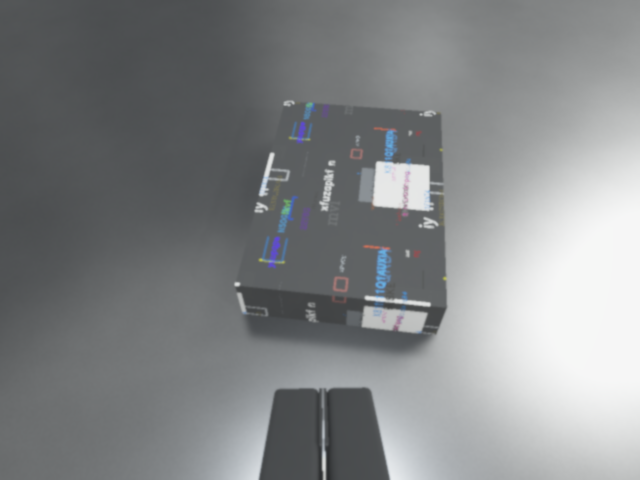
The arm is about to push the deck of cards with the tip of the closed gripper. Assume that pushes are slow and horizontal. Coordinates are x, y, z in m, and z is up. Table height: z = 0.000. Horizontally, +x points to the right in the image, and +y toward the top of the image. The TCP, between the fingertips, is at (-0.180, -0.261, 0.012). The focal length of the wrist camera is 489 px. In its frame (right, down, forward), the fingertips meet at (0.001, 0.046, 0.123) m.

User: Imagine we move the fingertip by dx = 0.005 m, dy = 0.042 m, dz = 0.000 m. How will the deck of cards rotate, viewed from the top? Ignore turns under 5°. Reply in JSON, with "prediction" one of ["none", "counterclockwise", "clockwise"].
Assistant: {"prediction": "none"}

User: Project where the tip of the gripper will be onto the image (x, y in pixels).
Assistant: (339, 279)
